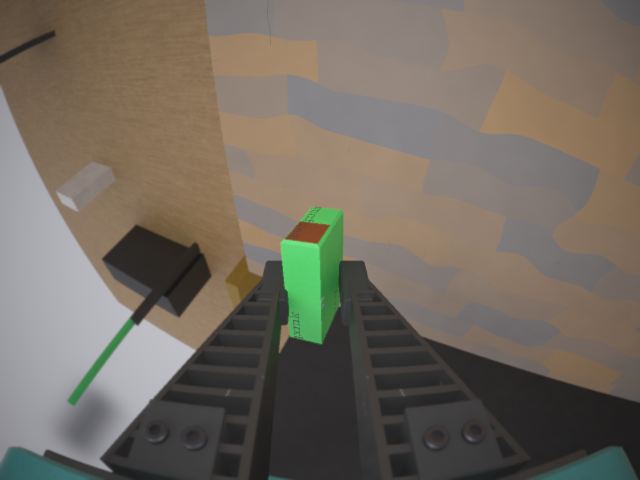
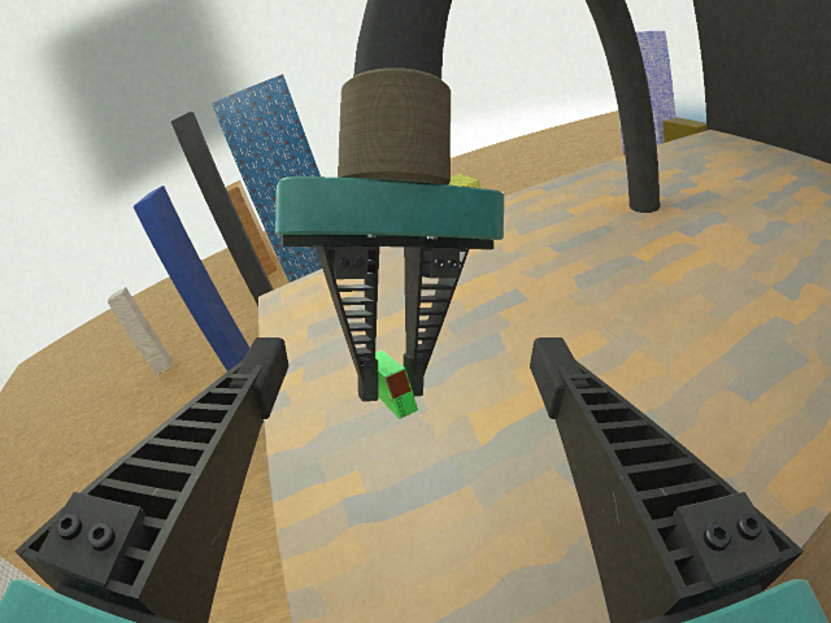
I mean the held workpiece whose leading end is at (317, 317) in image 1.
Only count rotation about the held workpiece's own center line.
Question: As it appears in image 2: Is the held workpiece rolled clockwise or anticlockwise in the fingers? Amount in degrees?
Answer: 19° anticlockwise

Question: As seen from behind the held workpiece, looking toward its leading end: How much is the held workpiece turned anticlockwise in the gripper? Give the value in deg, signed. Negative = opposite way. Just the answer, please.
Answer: -19

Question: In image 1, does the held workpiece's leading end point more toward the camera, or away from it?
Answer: away
